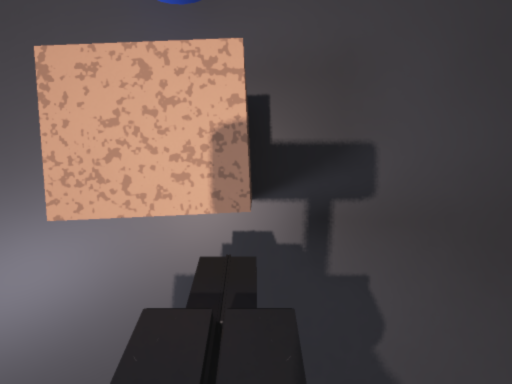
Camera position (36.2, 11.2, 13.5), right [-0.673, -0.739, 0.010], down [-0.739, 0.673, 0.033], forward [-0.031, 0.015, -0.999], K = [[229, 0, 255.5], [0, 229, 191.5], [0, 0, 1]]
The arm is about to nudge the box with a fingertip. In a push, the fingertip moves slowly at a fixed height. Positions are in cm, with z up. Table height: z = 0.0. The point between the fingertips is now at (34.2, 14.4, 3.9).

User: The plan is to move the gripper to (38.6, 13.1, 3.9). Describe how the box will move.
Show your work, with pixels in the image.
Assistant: The push goes from (229, 270) to (180, 172).
In the image, it goes mostly up.
The center of mass is at (174, 145). Projected to the push's height, it's at (166, 141).
The push's line passes through the center of mass.
Pushing up, through the center of mass, slides it with almost no turn.
Answer: It slides along with almost no turn.
